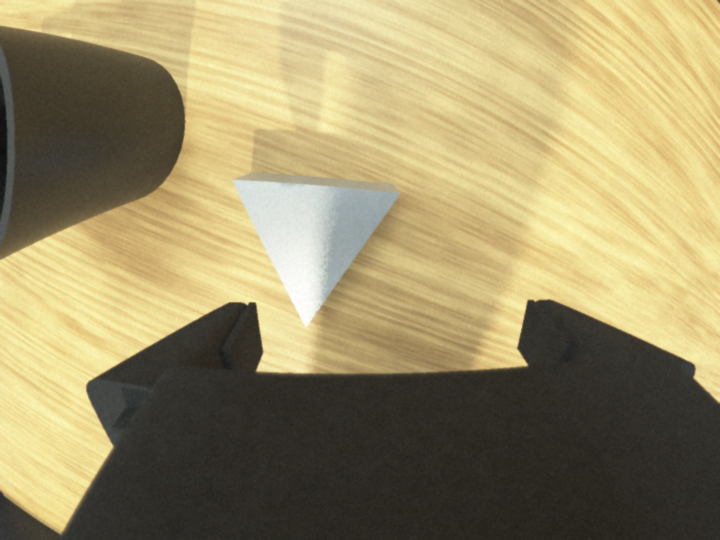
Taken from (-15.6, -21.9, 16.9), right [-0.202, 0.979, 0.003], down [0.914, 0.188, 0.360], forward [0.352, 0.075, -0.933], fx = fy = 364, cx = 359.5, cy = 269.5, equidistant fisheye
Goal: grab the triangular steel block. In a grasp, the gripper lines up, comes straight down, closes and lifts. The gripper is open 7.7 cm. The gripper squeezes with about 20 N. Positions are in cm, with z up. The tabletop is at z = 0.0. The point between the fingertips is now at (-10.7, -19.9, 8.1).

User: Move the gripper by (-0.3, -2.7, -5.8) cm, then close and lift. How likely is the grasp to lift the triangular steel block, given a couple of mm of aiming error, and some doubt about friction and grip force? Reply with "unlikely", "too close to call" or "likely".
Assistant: too close to call
